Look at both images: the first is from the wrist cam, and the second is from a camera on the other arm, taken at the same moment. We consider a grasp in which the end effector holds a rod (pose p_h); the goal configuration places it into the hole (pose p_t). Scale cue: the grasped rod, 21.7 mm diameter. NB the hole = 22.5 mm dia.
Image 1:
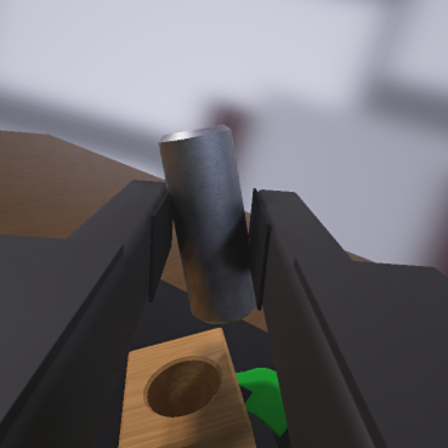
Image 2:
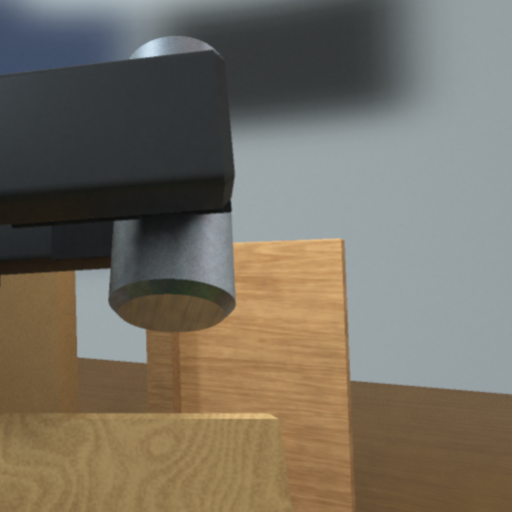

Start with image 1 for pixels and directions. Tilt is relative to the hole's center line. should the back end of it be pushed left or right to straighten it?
left
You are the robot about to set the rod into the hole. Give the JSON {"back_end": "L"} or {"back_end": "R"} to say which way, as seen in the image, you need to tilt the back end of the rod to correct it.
{"back_end": "L"}
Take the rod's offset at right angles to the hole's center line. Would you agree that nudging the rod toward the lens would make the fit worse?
No
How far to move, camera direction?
7.7 mm toward the camera.
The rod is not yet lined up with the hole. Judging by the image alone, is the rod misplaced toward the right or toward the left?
Toward the right
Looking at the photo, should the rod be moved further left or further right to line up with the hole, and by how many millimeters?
Further left, 18.0 mm
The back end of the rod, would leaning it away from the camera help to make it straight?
No
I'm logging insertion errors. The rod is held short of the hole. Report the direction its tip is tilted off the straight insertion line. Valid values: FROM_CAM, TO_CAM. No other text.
TO_CAM
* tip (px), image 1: (225, 308)
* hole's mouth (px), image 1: (183, 383)
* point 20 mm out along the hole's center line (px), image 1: (168, 325)
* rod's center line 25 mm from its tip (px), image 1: (212, 233)
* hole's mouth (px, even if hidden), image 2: (123, 432)
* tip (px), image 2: (171, 314)
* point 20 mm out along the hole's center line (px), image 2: (121, 329)
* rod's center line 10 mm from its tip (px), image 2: (171, 262)
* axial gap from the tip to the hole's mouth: 15.8 mm
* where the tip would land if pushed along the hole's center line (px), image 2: (176, 409)
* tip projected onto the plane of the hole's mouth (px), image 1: (234, 351)
